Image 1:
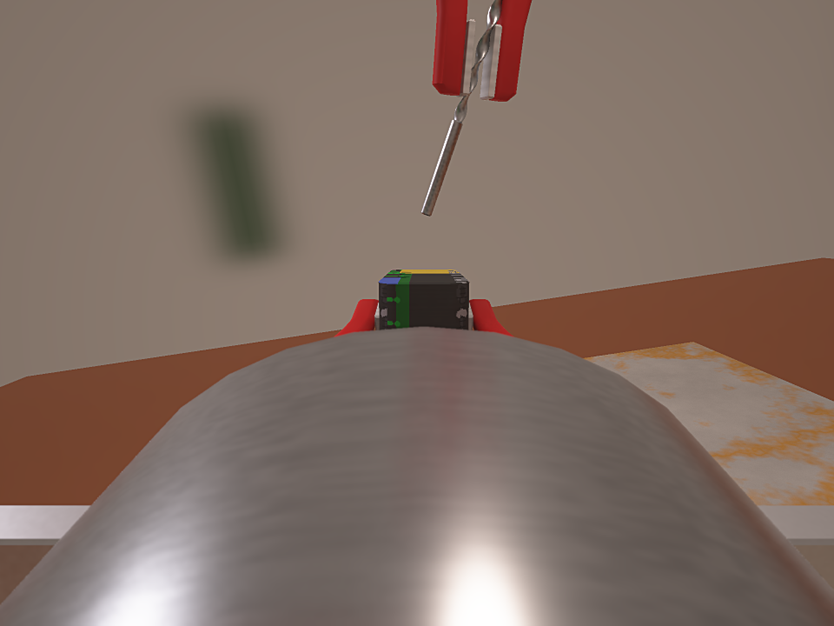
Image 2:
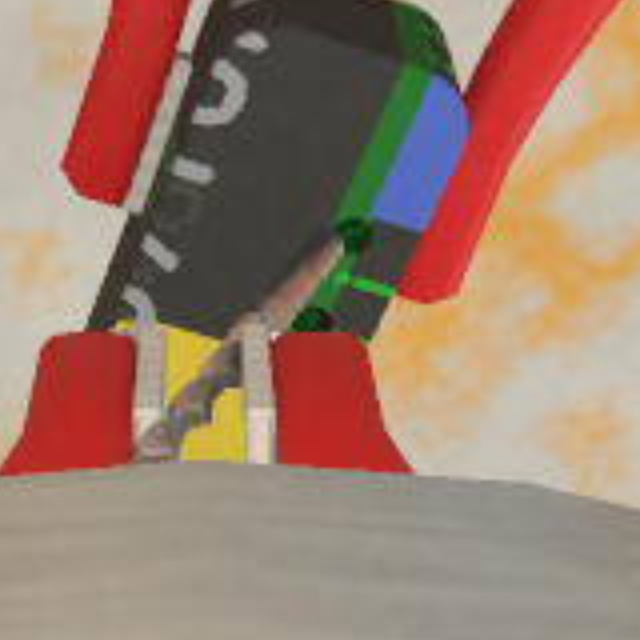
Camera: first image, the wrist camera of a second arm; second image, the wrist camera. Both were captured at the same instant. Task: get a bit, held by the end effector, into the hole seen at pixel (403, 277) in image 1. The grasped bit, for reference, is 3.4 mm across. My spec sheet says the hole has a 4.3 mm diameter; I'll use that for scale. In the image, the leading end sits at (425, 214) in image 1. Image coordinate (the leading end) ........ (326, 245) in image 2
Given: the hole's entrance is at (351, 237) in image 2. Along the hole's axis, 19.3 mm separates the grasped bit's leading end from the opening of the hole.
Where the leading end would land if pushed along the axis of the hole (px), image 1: (425, 279)
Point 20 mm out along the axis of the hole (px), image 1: (403, 214)
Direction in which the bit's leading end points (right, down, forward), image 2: [0.27, -0.32, 0.91]

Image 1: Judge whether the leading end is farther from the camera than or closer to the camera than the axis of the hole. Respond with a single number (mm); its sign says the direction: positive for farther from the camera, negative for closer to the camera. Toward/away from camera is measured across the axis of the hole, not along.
-8.0

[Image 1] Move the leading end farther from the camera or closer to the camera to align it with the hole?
Farther

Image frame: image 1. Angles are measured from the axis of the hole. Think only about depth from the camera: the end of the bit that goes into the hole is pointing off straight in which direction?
Away from the camera

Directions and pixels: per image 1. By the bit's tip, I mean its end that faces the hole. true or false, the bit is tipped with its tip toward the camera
false

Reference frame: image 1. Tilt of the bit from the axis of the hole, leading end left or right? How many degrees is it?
Left, 19°

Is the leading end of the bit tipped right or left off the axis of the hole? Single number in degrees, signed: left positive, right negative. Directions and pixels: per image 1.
19
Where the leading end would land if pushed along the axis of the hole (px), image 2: (316, 151)
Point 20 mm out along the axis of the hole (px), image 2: (366, 339)

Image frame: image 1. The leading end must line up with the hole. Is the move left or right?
Left

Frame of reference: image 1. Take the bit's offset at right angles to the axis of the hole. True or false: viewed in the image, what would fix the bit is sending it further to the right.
False
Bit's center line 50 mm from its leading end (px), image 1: (487, 34)
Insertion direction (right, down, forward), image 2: [0.00, -0.55, 0.83]

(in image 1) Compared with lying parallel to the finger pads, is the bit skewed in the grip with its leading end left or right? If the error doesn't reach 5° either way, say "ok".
Left
